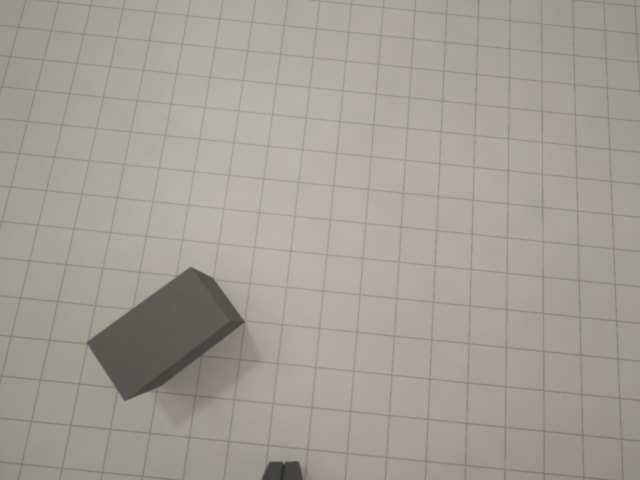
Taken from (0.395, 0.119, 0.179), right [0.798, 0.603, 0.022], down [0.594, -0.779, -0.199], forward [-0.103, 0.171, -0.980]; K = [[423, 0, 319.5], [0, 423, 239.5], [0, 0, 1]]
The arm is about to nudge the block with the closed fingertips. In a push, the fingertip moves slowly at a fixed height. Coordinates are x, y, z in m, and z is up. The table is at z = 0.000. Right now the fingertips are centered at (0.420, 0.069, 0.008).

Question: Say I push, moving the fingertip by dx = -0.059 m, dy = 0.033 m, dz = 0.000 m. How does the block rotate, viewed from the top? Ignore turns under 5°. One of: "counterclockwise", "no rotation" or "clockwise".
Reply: counterclockwise
